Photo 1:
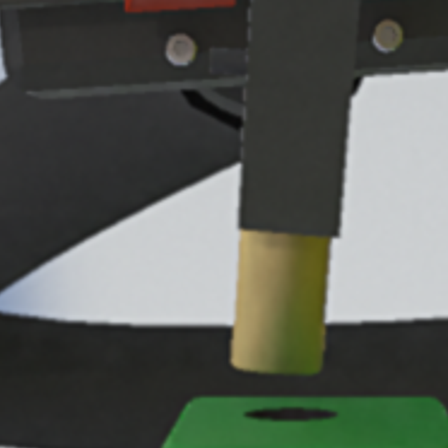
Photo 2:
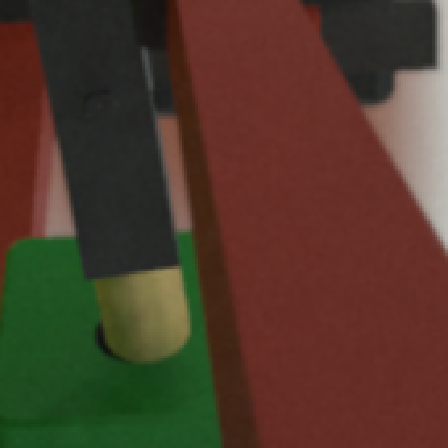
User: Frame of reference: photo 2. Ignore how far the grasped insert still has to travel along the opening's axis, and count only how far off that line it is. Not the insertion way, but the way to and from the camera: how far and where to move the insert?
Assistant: 5 mm farther from the camera
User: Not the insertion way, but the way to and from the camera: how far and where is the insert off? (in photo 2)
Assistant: 5 mm too close to the camera
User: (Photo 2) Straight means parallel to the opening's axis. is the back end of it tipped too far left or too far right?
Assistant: left
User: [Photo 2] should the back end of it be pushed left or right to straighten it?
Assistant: right
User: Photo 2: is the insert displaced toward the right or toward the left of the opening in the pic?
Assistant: toward the right
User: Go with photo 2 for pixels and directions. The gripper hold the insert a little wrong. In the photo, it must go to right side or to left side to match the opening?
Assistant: Left side
